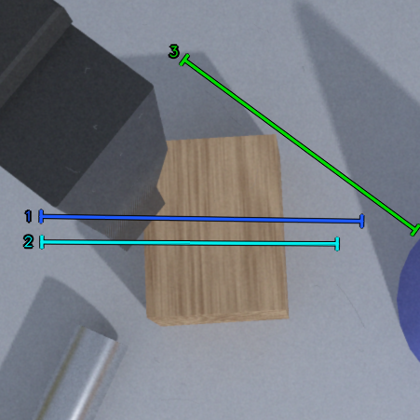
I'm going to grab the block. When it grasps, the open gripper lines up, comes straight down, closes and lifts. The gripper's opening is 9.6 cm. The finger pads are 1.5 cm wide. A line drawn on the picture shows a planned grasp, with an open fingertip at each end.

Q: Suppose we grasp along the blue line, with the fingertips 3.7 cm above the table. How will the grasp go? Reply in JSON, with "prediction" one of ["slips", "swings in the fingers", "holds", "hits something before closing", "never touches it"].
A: {"prediction": "never touches it"}
